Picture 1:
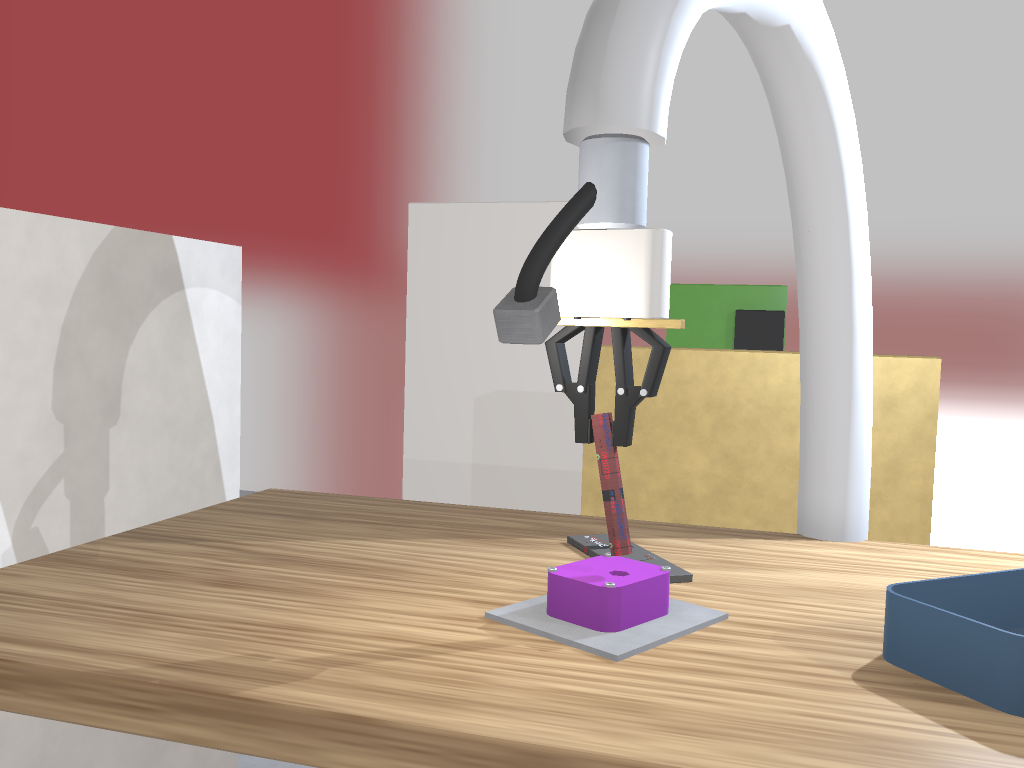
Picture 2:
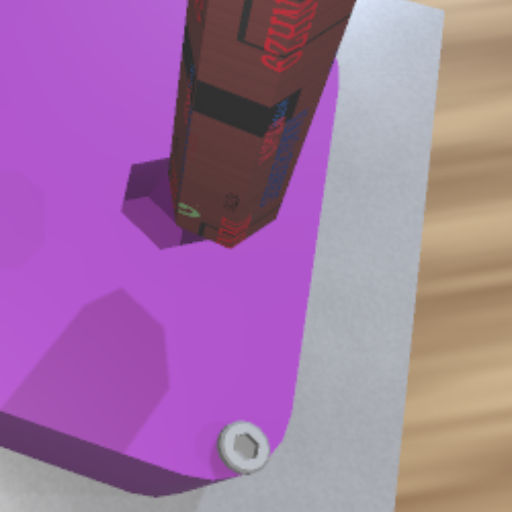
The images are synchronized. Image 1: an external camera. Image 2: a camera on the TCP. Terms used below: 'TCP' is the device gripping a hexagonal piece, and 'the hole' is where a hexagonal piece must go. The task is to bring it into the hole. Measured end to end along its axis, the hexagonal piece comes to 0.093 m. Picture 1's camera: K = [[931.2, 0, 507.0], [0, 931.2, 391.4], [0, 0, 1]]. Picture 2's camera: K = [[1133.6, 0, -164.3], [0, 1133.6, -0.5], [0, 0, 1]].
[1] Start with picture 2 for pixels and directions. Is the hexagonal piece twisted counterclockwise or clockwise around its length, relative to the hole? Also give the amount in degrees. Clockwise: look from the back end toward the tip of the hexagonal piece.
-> counterclockwise, 19 degrees
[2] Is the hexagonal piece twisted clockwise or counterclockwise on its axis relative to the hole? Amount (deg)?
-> counterclockwise, 19 degrees
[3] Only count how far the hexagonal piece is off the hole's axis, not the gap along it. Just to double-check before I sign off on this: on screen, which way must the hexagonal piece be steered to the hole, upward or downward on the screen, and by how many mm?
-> Upward, 3.6 mm
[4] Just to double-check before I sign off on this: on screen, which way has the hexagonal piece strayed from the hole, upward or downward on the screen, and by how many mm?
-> Downward, 3.6 mm
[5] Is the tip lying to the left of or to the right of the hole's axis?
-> right
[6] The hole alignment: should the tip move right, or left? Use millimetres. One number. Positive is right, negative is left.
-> -2.4
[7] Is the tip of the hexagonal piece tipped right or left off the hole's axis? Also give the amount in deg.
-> right, 12 degrees
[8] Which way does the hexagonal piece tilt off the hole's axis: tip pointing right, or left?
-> right
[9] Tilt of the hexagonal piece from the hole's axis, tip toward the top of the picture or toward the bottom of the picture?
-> down
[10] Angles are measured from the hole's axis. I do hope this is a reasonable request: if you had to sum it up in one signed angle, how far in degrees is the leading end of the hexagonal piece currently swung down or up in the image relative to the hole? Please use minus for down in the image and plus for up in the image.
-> -3°
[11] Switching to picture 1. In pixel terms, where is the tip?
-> (621, 554)
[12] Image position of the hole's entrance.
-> (619, 573)
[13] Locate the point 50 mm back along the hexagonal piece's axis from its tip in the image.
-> (610, 478)
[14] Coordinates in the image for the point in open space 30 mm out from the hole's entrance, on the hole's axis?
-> (620, 528)
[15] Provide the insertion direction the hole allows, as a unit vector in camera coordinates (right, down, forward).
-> [-0.03, 1.00, 0.07]
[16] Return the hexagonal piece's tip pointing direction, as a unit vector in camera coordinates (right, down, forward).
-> [0.14, 0.99, -0.06]
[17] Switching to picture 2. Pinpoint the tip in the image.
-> (220, 195)
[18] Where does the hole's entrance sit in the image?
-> (170, 201)
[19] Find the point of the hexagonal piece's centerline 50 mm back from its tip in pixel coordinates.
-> (264, 6)
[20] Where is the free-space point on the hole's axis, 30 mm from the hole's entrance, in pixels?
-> (236, 123)
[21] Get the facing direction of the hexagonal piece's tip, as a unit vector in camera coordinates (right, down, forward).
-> [0.21, 0.49, 0.84]
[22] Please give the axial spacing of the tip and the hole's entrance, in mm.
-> 13.8 mm
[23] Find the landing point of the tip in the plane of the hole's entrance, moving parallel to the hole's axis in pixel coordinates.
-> (191, 226)
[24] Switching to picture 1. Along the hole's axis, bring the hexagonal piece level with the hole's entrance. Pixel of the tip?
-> (620, 575)
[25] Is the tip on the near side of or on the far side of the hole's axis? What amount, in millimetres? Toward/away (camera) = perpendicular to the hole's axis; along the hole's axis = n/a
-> near side, 4.2 mm
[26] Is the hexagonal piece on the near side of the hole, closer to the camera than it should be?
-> Yes
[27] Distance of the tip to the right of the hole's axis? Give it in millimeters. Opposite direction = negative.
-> 1.2
